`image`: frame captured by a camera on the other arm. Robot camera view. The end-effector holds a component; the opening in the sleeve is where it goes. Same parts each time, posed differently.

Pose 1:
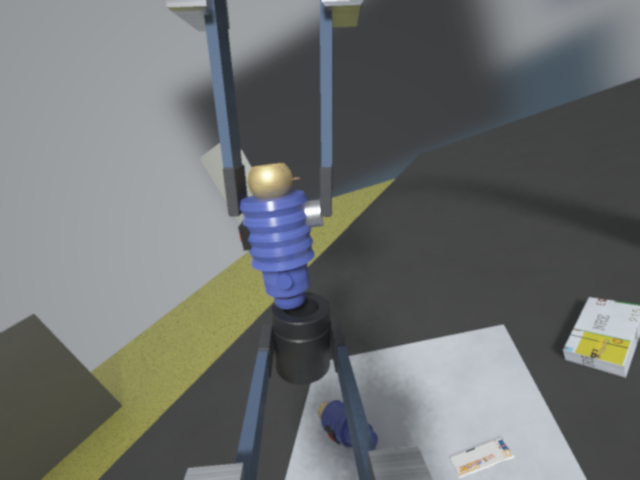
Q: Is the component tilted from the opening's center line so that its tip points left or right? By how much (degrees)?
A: 5.6 degrees right

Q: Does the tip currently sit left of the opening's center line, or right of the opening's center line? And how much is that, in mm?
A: 5.5 mm left

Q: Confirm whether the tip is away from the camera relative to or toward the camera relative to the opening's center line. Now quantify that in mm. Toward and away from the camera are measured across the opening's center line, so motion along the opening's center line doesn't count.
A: 2.8 mm away
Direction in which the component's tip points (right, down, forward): [0.11, 0.94, 0.32]

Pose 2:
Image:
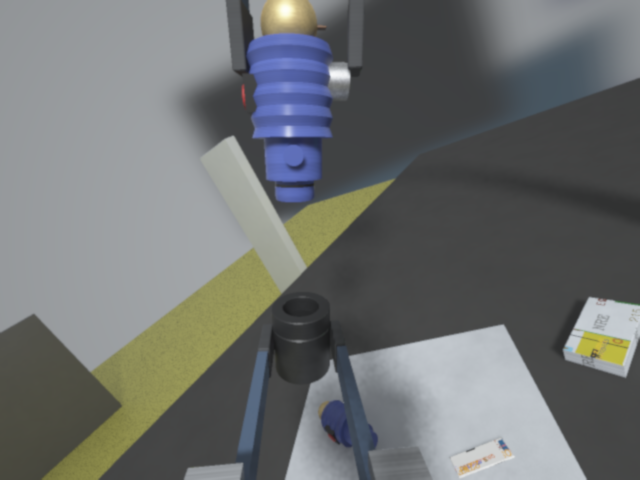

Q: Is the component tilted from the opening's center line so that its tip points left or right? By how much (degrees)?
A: 0.3 degrees left

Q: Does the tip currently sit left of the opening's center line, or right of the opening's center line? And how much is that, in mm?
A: 0.6 mm left

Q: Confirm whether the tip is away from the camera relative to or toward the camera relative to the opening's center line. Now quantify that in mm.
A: 8.4 mm toward
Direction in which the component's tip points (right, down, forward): [0.01, 0.95, 0.30]

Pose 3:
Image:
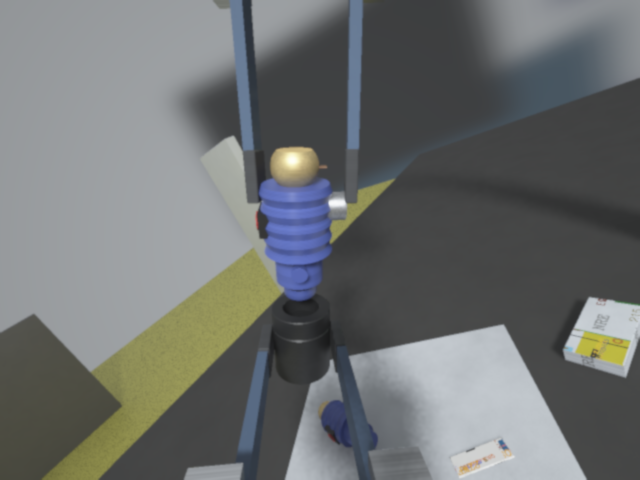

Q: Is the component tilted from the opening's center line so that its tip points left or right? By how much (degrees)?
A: 0.2 degrees right

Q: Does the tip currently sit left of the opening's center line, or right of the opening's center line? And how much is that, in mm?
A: 0.0 mm

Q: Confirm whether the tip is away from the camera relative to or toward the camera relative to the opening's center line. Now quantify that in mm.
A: 0.1 mm toward
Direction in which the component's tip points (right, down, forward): [0.01, 0.91, 0.42]

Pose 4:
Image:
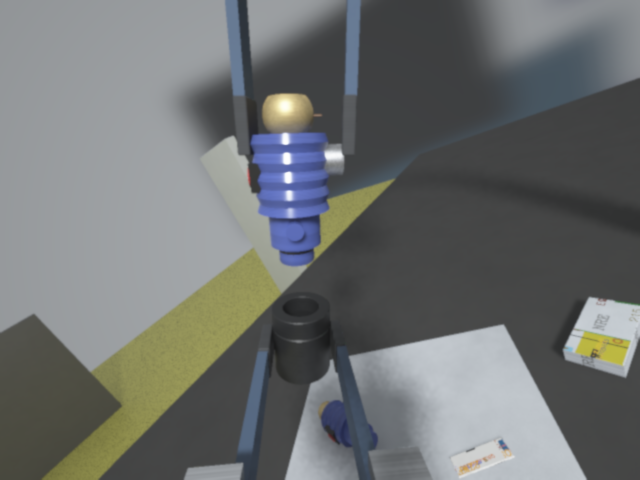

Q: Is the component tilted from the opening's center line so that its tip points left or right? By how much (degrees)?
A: 1.1 degrees right

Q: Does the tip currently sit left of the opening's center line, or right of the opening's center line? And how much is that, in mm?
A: 0.9 mm left

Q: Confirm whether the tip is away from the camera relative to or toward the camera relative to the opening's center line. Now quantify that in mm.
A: 4.8 mm toward
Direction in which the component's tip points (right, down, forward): [0.03, 0.94, 0.33]

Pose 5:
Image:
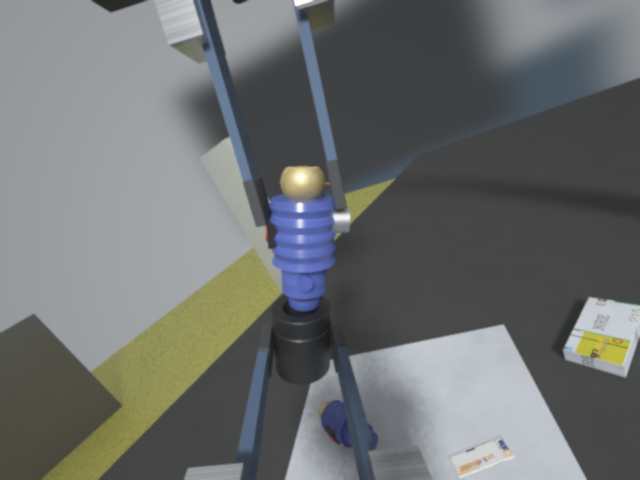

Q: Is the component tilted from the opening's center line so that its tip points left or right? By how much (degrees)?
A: 1.1 degrees left

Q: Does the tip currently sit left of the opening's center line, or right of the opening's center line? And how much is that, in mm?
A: 2.0 mm right

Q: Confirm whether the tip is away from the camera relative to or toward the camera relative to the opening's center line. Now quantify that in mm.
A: 1.9 mm away
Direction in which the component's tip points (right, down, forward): [0.00, 0.95, 0.30]

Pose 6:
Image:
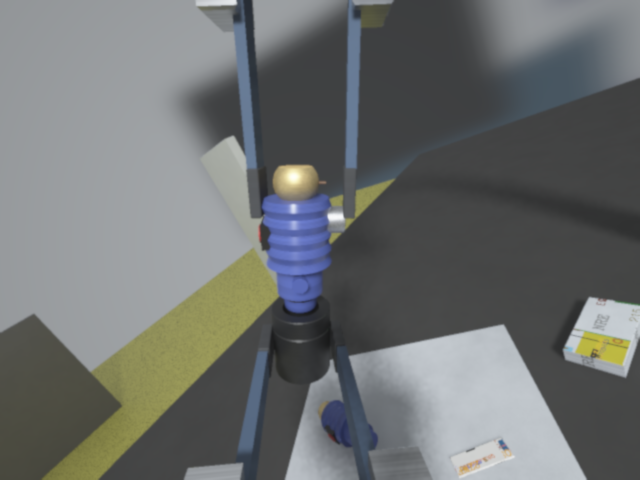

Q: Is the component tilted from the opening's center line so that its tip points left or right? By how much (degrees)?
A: 0.0 degrees

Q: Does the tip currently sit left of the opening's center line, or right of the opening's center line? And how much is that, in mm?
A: 0.0 mm

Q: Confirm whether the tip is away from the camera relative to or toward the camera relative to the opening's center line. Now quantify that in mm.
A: 0.0 mm
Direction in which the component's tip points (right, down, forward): [0.01, 0.94, 0.33]

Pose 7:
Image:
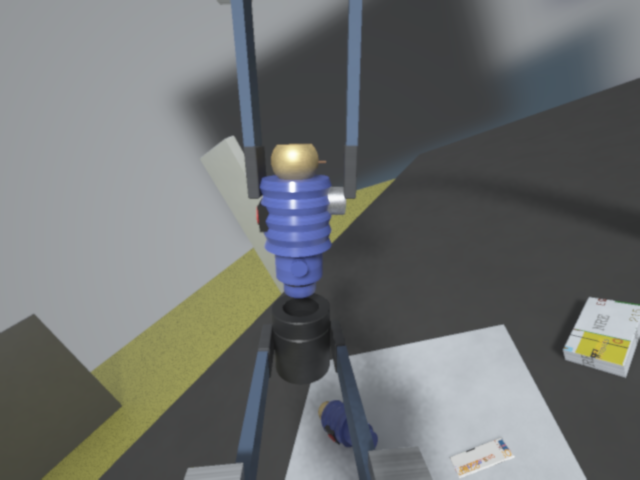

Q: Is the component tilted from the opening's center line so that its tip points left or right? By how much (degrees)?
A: 0.1 degrees left

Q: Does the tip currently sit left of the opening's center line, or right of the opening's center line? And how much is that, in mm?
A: 0.1 mm left

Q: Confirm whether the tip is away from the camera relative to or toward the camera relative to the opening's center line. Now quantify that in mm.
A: 1.2 mm toward
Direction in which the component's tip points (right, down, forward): [0.01, 0.94, 0.33]

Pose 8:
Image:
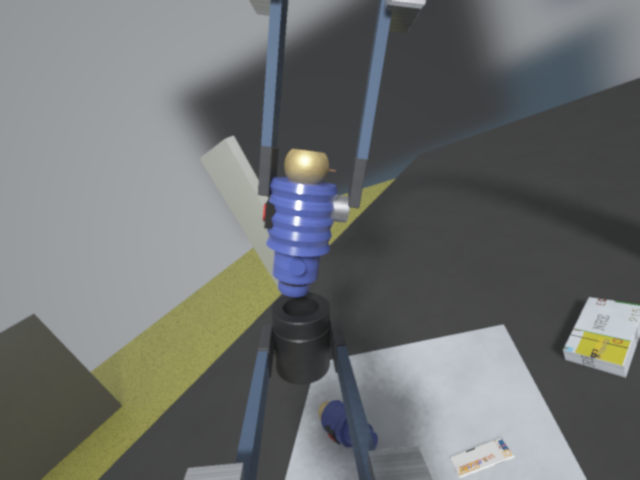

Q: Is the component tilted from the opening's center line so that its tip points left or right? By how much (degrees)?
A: 8.0 degrees left

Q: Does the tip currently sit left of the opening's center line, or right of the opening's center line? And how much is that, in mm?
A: 3.5 mm left

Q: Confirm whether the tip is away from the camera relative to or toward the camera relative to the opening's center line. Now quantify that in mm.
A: 3.2 mm away
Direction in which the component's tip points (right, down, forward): [-0.12, 0.95, 0.28]
